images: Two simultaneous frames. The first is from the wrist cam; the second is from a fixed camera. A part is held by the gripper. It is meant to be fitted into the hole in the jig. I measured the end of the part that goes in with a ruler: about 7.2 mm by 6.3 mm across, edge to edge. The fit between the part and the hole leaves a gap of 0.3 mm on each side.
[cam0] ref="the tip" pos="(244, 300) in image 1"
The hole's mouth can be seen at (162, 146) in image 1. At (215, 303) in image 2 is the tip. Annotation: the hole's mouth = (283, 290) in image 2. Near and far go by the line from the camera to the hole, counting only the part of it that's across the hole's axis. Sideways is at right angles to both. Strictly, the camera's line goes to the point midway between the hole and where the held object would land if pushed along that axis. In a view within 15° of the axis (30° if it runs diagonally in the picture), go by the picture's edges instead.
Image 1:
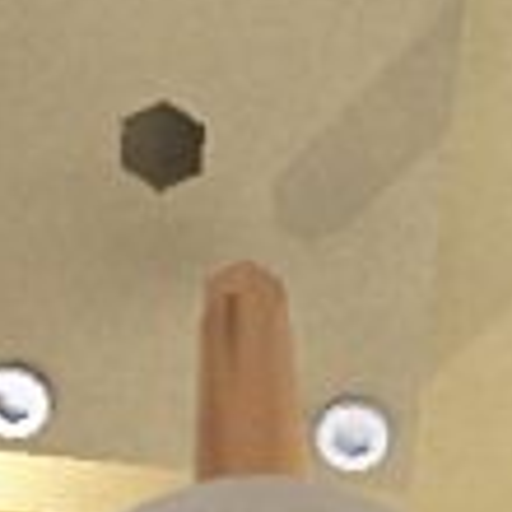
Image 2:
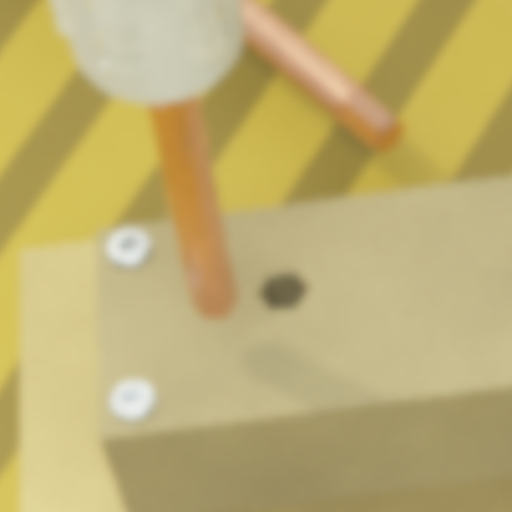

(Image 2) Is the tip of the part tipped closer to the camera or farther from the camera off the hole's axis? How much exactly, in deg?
farther, 6 degrees

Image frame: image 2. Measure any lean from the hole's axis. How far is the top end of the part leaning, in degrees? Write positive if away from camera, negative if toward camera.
-6°

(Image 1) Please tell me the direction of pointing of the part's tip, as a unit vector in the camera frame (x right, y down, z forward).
[-0.05, -0.31, 0.95]

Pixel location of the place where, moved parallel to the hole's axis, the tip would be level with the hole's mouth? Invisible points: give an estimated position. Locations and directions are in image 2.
(226, 342)

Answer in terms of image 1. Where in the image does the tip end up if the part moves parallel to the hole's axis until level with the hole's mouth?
(254, 262)

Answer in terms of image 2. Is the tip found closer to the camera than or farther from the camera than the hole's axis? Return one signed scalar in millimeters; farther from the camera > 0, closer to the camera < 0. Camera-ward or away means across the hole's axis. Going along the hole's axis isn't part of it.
-6.8

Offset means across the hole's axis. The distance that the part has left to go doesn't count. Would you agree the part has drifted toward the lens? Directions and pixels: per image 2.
Yes

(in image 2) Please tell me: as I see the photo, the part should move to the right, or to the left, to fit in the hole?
To the right

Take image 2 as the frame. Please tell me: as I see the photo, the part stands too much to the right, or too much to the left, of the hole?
Too much to the left

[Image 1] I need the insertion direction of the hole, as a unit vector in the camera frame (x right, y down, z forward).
[0.05, -0.36, 0.93]

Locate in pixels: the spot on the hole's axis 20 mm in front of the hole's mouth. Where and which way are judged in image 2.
(262, 211)

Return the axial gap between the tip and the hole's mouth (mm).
10.0 mm

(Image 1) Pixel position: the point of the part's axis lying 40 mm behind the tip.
(250, 480)
